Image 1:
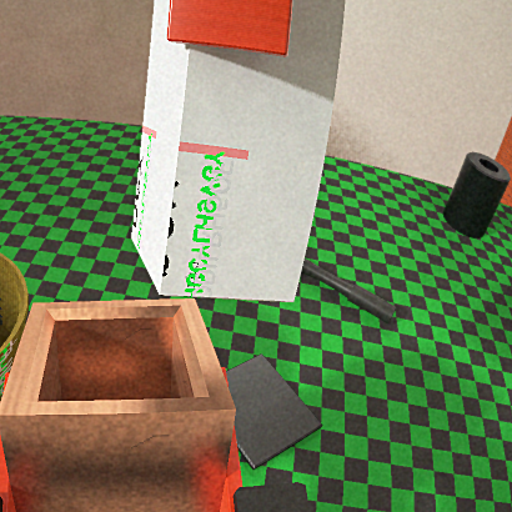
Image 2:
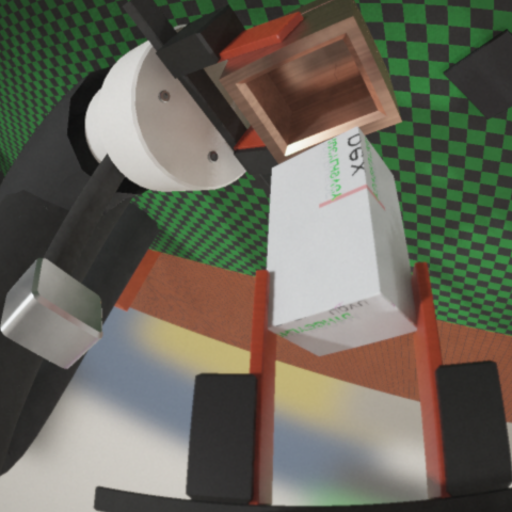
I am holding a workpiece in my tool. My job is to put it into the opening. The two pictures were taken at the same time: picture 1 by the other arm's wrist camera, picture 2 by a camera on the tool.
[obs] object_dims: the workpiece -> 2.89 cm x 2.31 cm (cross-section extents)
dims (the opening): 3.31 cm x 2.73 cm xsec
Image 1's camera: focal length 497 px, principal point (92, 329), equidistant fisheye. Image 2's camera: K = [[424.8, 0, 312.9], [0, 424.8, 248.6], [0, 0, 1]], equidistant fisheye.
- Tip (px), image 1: (204, 267)
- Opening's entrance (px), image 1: (114, 345)
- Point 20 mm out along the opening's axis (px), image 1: (111, 248)
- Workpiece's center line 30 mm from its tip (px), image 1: (228, 102)
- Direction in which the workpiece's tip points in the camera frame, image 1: [-0.07, 0.89, 0.46]
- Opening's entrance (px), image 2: (312, 98)
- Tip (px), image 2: (333, 170)
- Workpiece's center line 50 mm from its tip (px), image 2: (344, 324)
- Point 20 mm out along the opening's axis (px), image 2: (310, 134)
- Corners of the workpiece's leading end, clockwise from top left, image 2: (272, 167), (357, 125), (393, 175), (314, 208)
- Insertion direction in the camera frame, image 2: [0.03, -0.75, 0.66]
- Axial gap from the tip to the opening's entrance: 16.4 mm
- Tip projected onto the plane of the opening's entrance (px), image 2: (333, 140)
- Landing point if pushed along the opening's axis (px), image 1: (200, 345)

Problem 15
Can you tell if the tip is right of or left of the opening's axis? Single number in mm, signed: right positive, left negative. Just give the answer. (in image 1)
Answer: 17.0

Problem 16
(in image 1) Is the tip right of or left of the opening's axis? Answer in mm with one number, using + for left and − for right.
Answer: -17.0

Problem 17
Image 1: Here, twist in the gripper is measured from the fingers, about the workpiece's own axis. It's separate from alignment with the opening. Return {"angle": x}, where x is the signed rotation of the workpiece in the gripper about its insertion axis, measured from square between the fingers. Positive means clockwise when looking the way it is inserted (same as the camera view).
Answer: {"angle": -28}

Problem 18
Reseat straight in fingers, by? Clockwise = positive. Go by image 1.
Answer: +28°

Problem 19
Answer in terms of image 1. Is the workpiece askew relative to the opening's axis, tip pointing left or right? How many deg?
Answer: Left, 7 degrees

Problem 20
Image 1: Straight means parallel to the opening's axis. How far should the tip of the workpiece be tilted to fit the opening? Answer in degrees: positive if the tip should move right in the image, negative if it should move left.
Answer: +7°

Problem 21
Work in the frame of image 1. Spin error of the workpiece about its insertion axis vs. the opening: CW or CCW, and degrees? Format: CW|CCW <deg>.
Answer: CCW 6

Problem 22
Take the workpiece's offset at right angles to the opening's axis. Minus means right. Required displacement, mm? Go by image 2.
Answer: 6.8 mm

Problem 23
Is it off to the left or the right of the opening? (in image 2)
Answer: right
